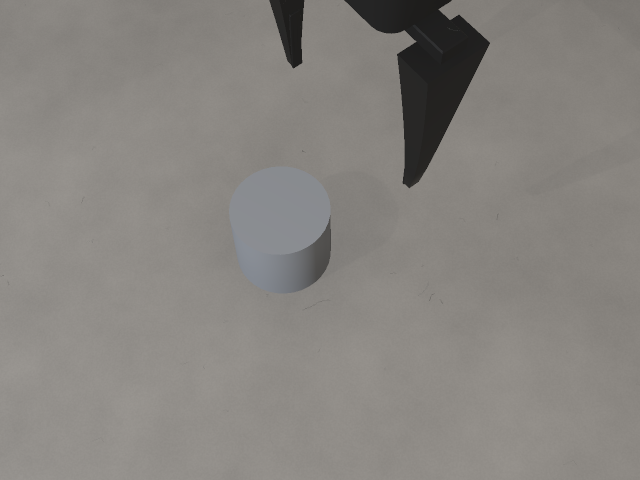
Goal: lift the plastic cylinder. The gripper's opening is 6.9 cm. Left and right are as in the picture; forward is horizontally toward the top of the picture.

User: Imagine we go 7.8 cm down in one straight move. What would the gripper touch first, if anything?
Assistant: The table
